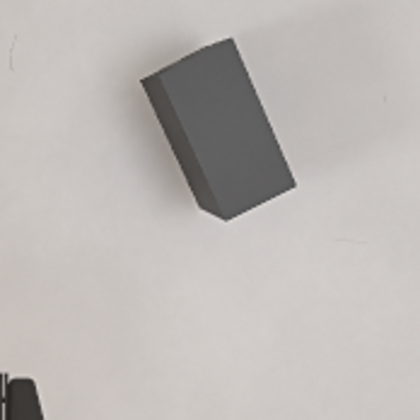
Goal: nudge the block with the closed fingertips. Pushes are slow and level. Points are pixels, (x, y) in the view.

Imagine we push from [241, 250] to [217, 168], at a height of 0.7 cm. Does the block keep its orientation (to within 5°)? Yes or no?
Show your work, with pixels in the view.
In the view, it goes mostly up.
The center of mass is at [214, 130]. Projected to the push's height, it's at [206, 129].
The push's line passes through the center of mass.
Pushing up, through the center of mass, slides it with almost no turn.
Answer: Yes
